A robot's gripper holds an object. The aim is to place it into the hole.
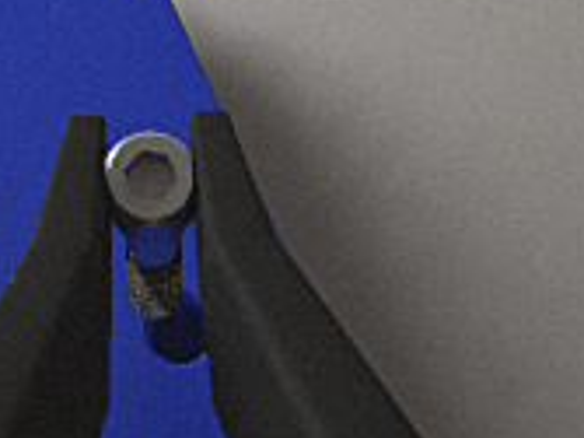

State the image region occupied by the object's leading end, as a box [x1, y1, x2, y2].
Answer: [129, 262, 182, 318]
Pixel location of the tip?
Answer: [155, 290]
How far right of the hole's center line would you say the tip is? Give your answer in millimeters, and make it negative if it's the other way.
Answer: -2.1
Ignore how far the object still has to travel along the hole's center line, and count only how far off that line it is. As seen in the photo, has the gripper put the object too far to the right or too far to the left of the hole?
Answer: It has put it too far to the left.
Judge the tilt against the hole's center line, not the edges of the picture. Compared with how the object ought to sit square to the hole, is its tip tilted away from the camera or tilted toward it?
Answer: Away from the camera
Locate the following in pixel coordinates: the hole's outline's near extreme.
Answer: [185, 361]
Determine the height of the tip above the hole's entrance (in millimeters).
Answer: 8.0 mm
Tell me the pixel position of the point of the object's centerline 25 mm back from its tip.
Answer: [150, 183]
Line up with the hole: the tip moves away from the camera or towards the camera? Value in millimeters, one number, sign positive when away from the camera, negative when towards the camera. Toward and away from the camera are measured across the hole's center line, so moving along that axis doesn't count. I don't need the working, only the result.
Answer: -0.3
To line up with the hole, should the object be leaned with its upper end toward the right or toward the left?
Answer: Its upper end should be leaned toward the left.
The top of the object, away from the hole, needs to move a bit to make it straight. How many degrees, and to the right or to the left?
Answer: 3° to the left
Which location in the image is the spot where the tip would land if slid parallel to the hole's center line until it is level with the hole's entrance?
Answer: [161, 328]
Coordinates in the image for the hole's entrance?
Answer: [180, 328]
